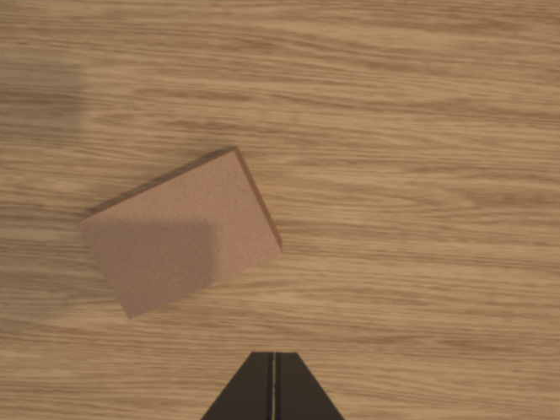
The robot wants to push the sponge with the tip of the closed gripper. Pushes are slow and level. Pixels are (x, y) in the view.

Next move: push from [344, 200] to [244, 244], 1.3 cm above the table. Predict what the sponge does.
It slides, and turns clockwise by about 15° (seen from above).

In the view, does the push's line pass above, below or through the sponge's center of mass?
Below it

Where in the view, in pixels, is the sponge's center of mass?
[183, 232]
